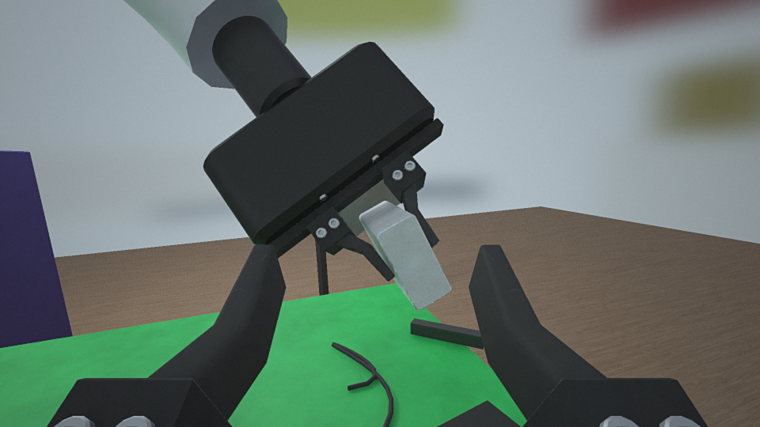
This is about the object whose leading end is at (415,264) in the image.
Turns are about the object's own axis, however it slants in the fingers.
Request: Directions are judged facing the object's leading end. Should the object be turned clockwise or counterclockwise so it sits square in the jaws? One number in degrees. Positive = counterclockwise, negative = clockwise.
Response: 7.9
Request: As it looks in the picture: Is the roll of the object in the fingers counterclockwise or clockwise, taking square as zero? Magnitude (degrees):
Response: Clockwise, 7.9 degrees
